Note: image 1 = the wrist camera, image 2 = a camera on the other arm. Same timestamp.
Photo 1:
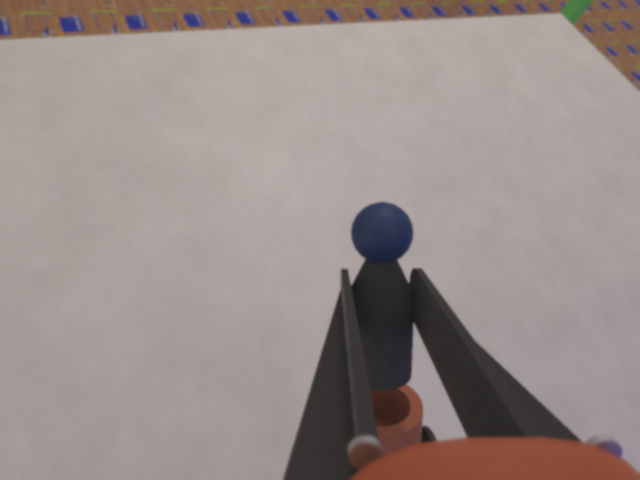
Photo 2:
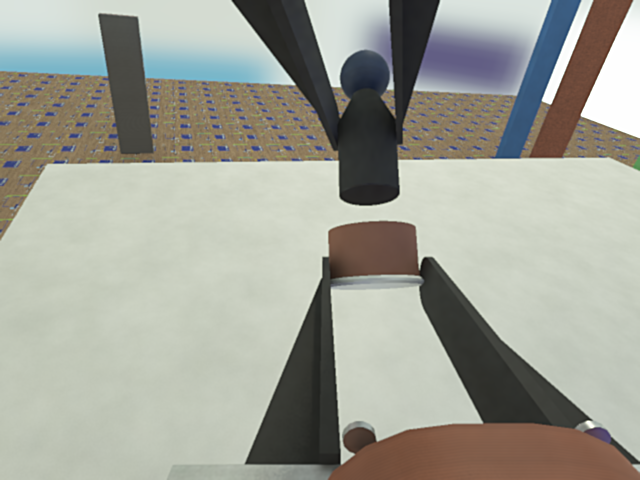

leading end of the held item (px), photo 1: [379, 372]
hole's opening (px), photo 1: [378, 402]
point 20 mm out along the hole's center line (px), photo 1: [379, 363]
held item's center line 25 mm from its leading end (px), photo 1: [380, 317]
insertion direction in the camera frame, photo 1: [0.02, 0.95, 0.31]
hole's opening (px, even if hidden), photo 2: [371, 230]
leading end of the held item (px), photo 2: [369, 196]
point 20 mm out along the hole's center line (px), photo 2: [369, 186]
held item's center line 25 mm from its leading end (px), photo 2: [367, 144]
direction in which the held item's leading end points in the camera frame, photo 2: [0.01, 0.97, -0.26]
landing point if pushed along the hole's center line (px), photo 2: [371, 230]
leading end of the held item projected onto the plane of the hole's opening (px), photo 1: [378, 402]
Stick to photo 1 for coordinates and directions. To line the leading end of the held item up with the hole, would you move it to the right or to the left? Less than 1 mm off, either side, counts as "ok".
ok
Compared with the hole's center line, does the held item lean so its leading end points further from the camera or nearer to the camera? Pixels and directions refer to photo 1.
nearer
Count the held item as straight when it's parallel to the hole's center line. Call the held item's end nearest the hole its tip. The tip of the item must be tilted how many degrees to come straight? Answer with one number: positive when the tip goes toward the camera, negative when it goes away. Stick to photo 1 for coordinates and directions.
-5°
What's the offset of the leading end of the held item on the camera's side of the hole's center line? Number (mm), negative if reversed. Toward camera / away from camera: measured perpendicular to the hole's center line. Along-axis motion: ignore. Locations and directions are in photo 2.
0.0
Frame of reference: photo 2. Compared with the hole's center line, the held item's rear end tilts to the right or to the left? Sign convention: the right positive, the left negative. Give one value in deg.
1
